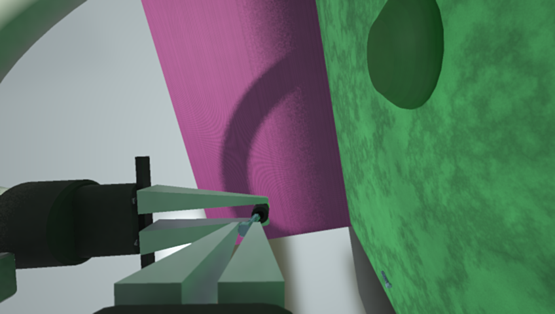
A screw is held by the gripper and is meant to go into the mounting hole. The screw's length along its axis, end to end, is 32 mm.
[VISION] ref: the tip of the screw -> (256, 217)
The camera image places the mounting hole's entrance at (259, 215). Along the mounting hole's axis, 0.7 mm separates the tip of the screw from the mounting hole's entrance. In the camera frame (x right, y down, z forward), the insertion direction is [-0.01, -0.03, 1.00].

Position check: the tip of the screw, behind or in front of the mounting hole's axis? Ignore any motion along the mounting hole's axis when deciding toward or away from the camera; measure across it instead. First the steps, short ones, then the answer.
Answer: Tip at (256, 217), mounting hole at (259, 215)
Gap along the axis ≈ 0.7 mm
Pushed straight in, it lands at (256, 216)
Its miss has a component of 2.4 px away from the viewer
Scale that way ≈ 1.2 px/mm
Offset = 2.4 / 1.2 = 2.0 mm
Final answer: behind

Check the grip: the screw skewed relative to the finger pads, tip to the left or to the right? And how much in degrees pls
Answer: right, 11°

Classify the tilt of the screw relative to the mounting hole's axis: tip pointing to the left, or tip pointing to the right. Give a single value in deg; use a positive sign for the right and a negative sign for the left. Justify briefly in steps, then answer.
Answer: Tip at (256, 217)
30 mm back along its center line: (245, 229)
If it were straight, that would be at (253, 229)
The difference has a component of 7.7 px to the left
At about 1.44 px/mm, that's 7.7 / 1.44 = 5.3 mm
Its rear end leans asin(5.3 / 30) = 10° that way, so its tip points to the right
Final answer: 10
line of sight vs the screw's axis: 23°
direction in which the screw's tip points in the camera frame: [0.18, -0.04, 0.98]
